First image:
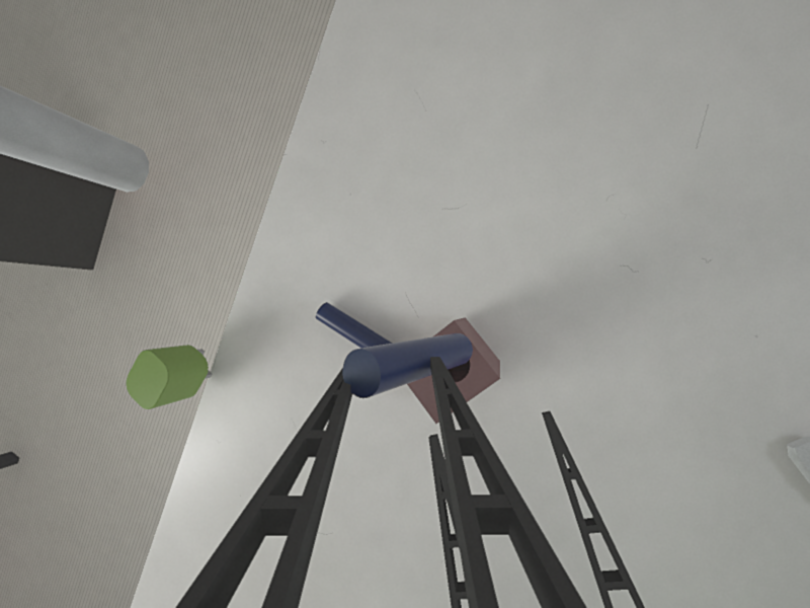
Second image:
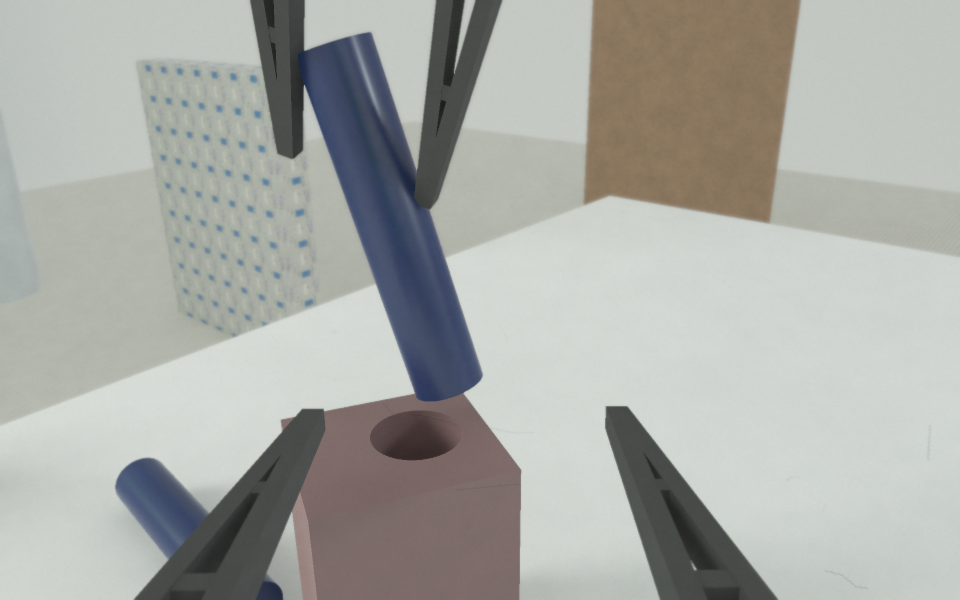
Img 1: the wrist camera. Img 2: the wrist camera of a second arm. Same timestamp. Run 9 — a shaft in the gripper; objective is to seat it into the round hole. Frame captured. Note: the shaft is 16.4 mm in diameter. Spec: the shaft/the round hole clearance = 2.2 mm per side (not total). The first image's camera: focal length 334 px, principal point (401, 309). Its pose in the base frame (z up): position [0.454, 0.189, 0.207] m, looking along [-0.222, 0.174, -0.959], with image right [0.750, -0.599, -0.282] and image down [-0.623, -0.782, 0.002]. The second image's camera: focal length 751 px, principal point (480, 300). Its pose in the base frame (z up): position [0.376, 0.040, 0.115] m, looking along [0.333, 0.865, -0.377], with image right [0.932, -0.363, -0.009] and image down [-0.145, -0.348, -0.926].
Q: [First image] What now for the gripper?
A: Tilt the shaft's back end 17.1° to the right, pivoting on its tip. Shift the shaft 4.7 mm to the left and 9.6 mm toward the bottom of the picture. Then guide it straight in.
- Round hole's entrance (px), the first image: (451, 364)
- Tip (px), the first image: (457, 348)
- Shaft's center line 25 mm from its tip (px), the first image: (435, 354)
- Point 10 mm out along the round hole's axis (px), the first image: (448, 367)
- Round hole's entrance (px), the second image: (416, 433)
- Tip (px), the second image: (449, 383)
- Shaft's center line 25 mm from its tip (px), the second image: (415, 284)
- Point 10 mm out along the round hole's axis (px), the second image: (414, 394)
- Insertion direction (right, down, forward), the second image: [0.01, 0.93, 0.38]
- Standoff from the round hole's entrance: 8.5 mm
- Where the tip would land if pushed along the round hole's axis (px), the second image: (450, 415)
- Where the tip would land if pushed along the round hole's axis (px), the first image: (459, 346)
